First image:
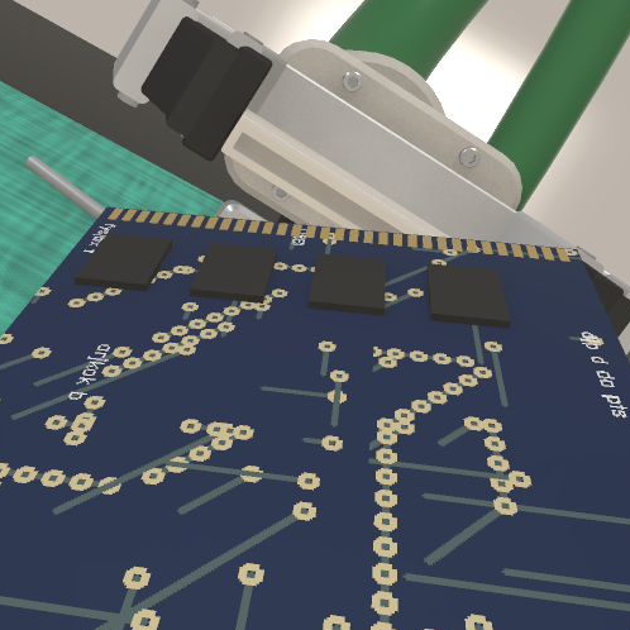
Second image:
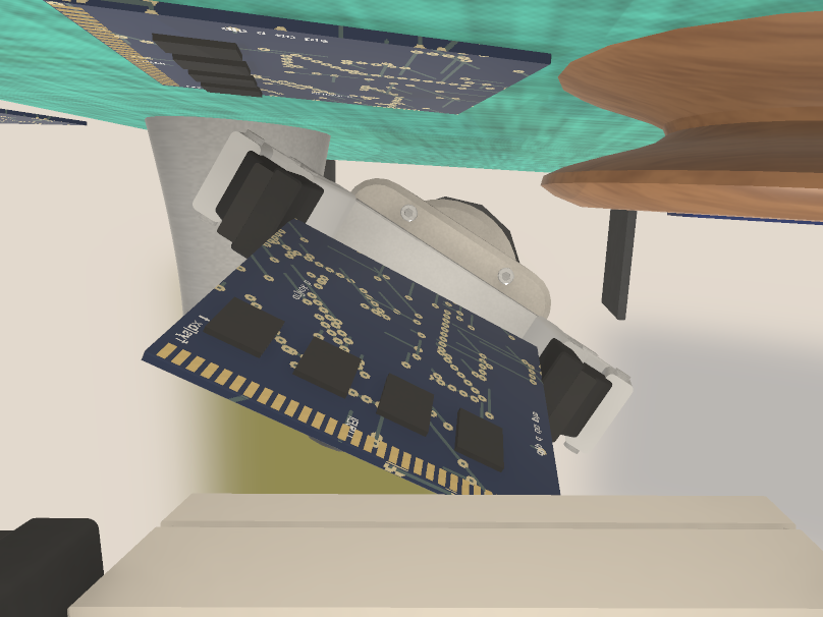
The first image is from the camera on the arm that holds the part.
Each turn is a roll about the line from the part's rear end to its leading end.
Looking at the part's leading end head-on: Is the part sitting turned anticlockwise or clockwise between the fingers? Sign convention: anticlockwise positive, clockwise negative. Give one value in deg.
2
